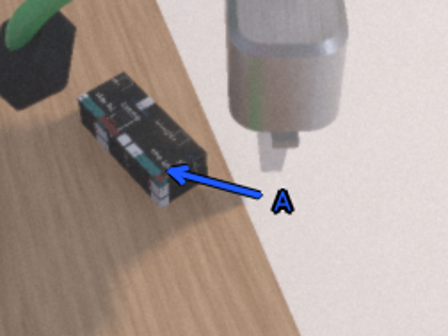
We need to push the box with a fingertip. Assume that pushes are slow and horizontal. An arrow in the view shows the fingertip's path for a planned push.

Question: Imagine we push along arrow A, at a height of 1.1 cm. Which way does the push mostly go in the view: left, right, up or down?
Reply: left

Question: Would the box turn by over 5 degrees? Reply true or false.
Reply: true
